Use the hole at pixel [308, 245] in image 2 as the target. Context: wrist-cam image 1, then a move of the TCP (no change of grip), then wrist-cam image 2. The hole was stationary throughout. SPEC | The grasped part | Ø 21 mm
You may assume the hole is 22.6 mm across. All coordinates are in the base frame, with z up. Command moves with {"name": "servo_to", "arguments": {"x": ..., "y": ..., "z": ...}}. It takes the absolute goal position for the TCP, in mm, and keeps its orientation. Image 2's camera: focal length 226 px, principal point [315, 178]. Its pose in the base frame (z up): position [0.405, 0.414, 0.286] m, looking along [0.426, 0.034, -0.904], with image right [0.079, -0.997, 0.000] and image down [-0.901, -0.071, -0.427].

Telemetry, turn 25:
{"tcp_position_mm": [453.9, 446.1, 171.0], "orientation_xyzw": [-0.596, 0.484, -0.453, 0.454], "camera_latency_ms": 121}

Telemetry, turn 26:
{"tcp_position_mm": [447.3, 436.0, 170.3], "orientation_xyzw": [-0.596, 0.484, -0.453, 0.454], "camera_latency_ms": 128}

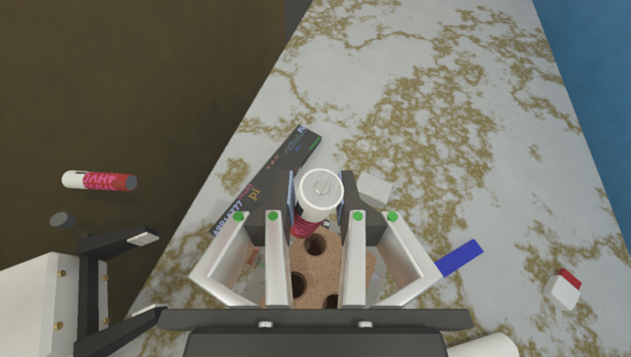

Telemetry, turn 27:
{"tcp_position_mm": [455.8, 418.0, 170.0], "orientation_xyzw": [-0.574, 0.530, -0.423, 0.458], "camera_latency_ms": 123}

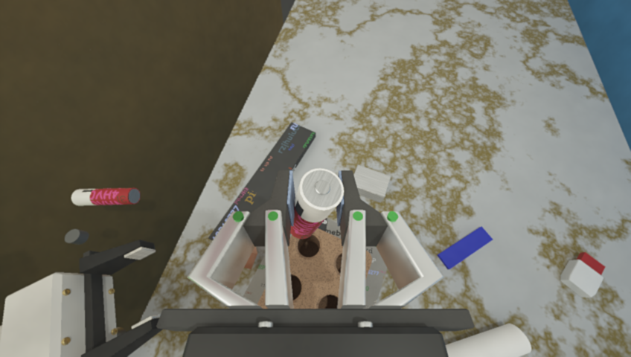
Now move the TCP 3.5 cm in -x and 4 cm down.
{"name": "servo_to", "arguments": {"x": 420.8, "y": 418.0, "z": 130.0}}

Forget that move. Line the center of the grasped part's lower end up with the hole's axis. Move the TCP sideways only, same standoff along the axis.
{"name": "servo_to", "arguments": {"x": 451.4, "y": 414.2, "z": 170.0}}

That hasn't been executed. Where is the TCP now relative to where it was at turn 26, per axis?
[8.5, -18.0, -0.3]
